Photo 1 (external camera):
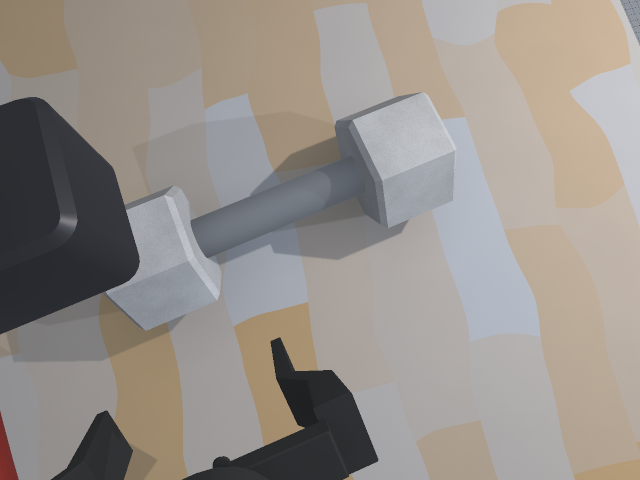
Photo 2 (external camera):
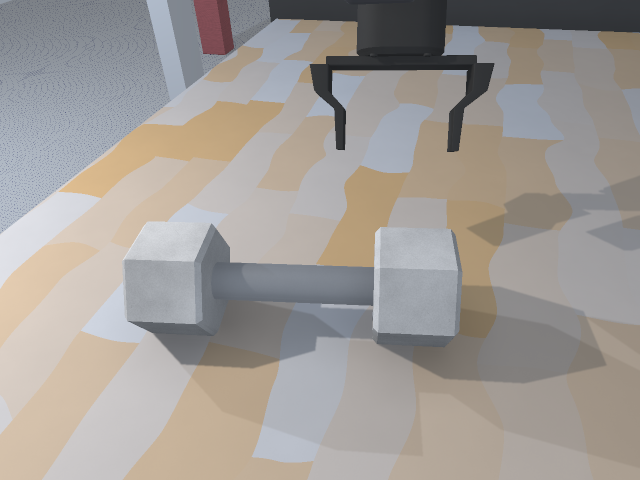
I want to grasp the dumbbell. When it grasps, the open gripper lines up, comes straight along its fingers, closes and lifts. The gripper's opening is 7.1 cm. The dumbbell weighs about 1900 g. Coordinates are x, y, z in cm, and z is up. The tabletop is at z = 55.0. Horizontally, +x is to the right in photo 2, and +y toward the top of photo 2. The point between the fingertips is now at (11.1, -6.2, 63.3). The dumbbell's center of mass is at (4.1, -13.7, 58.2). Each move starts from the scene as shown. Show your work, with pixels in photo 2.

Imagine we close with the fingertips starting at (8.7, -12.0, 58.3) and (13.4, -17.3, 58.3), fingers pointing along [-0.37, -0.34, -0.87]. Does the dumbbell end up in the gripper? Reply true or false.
Open fingertips: (365, 262) and (455, 320)
Their height above the table: 3.3 cm
Way in: a finger hits the dumbbell at (379, 242).
Answer: false

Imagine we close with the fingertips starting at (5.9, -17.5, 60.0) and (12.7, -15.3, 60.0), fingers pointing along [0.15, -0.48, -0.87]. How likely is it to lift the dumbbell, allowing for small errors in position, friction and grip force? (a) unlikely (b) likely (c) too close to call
Open fingertips: (322, 306) and (438, 276)
Their height above the table: 5.0 cm
Way in: a finger hits the dumbbell at (424, 235).
Answer: a
